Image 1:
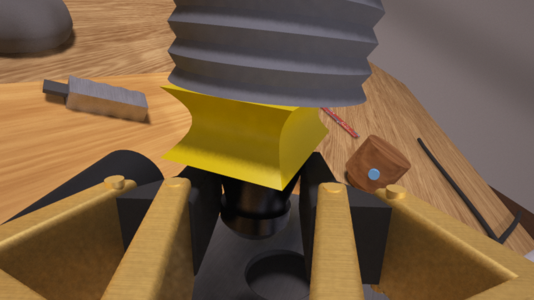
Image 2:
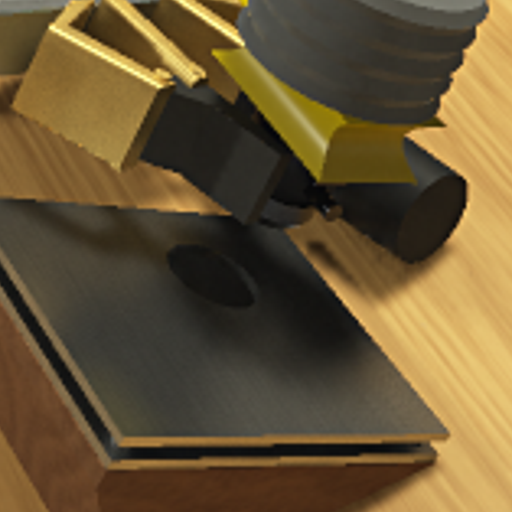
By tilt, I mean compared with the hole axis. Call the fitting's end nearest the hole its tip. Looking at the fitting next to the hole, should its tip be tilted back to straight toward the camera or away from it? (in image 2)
Its tip should be tilted back toward the camera.
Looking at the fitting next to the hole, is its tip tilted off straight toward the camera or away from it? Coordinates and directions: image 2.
Its tip is tilted off away from the camera.
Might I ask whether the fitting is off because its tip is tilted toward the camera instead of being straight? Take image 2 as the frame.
No
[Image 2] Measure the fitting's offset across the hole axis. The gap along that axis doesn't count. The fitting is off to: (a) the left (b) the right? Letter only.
b
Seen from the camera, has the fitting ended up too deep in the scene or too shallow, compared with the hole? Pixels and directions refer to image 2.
Too deep
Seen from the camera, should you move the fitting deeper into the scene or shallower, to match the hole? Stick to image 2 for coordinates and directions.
Shallower
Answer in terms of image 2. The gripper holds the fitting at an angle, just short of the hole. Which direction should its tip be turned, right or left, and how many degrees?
Left, 2.3 degrees
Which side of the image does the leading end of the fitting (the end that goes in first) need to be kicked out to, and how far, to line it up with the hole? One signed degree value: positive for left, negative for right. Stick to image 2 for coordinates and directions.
2.3°
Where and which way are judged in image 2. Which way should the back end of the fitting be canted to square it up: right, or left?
It should be canted right.
